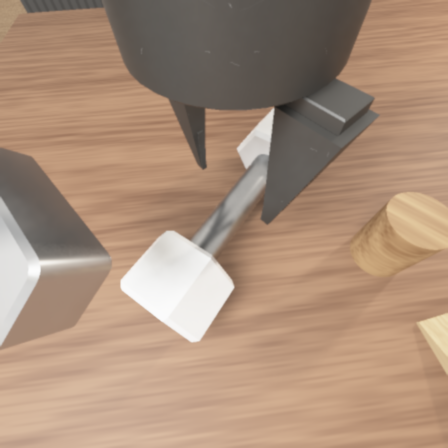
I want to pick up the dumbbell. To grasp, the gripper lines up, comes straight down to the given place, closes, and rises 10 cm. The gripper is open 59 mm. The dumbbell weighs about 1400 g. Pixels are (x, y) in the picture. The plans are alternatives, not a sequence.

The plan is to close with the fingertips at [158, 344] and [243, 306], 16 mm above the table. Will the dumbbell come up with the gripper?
No.

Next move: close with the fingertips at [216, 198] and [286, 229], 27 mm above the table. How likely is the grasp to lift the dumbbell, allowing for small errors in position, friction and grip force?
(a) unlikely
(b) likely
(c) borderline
c
